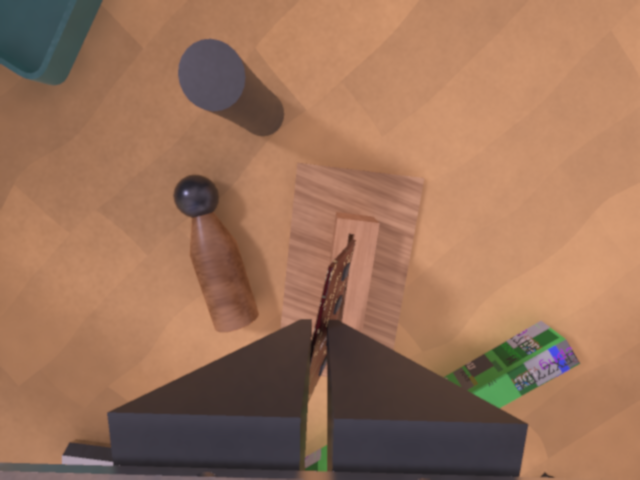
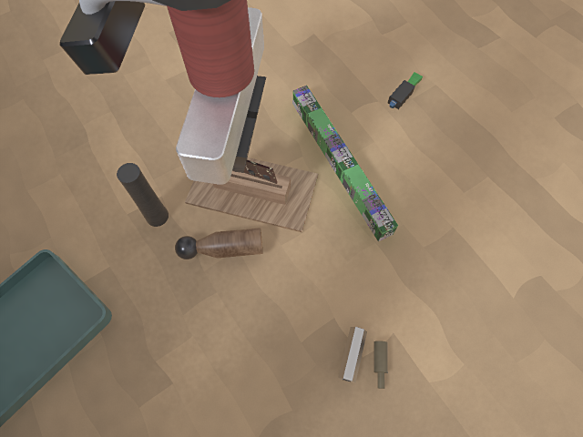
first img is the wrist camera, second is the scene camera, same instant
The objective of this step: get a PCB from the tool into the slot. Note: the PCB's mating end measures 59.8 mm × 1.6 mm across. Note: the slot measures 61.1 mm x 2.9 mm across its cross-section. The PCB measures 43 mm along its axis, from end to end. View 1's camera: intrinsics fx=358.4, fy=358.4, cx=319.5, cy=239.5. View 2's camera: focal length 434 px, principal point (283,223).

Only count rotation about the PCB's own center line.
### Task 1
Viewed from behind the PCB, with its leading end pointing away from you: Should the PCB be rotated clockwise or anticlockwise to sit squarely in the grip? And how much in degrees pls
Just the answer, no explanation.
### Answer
anticlockwise, 10.8°
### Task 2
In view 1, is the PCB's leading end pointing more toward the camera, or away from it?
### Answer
away
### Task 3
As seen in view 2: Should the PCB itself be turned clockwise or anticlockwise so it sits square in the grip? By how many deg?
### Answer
anticlockwise, 10.8°
